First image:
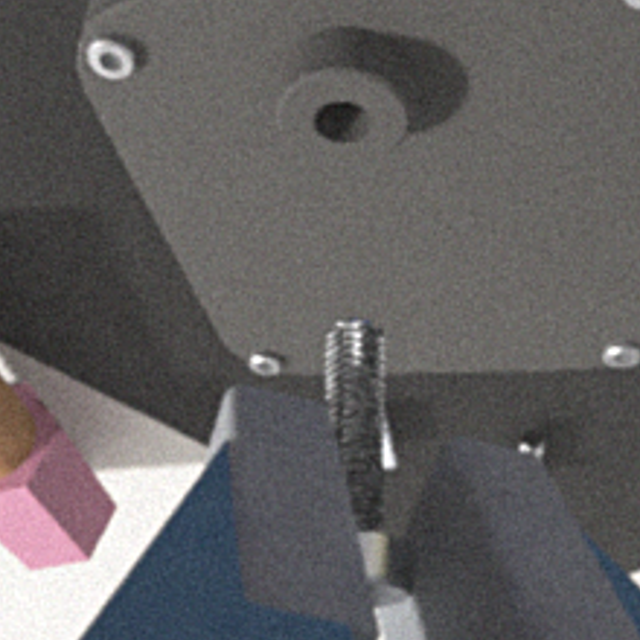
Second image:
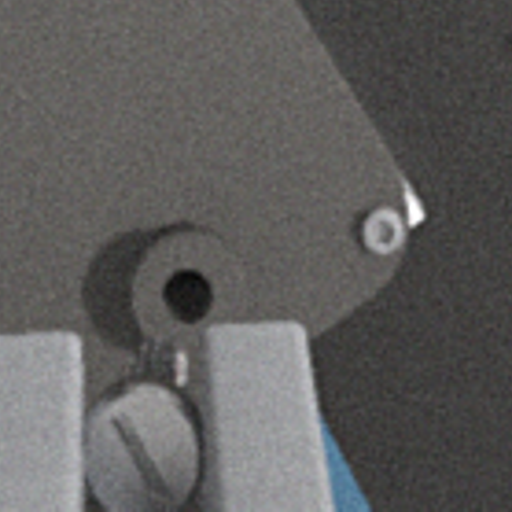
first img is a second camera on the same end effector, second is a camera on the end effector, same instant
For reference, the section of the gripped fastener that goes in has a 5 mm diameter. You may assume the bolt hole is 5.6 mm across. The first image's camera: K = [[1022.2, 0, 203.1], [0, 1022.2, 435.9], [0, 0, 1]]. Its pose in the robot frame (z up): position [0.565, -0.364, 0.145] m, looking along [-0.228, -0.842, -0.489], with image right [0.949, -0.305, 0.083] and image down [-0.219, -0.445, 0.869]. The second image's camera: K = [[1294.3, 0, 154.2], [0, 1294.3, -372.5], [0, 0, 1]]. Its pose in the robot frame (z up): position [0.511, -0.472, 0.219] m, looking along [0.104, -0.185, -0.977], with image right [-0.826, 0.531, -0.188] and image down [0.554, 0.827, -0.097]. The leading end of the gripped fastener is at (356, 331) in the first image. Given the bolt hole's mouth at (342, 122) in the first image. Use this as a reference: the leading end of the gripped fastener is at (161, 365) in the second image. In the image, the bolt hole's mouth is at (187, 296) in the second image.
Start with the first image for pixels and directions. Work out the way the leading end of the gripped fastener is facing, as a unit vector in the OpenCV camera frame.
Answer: [0.07, -0.92, 0.38]

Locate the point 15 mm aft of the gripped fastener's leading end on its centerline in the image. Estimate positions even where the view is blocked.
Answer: (353, 497)

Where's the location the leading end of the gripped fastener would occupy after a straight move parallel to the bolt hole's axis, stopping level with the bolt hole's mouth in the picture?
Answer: (377, 131)

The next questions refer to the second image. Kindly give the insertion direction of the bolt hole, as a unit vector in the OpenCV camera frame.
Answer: [-0.02, 0.23, 0.97]

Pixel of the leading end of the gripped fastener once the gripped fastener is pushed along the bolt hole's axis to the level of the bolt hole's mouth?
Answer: (156, 299)

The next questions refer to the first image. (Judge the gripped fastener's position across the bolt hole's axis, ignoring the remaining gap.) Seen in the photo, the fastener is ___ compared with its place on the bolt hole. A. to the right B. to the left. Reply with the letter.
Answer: A

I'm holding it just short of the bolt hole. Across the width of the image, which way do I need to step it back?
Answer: To the left.

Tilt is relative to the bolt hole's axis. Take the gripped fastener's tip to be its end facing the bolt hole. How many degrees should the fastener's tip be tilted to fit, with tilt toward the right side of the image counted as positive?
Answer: 4.6°

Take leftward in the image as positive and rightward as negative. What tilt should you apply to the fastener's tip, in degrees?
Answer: -4.6°

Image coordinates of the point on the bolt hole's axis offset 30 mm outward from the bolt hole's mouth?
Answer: (307, 403)

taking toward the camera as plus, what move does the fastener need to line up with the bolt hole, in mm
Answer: +0.7 mm

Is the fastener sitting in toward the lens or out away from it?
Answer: out

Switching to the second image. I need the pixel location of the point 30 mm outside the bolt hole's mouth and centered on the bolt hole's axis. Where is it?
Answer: (203, 391)

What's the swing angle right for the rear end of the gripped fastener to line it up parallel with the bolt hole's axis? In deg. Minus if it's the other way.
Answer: 5.3

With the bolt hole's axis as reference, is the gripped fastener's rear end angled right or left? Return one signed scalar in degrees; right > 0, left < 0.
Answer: -5.3
